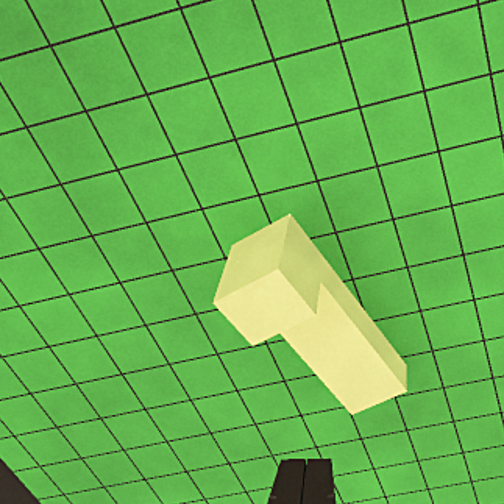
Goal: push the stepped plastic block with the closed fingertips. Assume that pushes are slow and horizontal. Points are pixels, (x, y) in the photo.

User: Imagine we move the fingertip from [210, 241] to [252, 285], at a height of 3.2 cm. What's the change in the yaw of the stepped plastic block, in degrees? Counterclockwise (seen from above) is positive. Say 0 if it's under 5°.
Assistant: 0
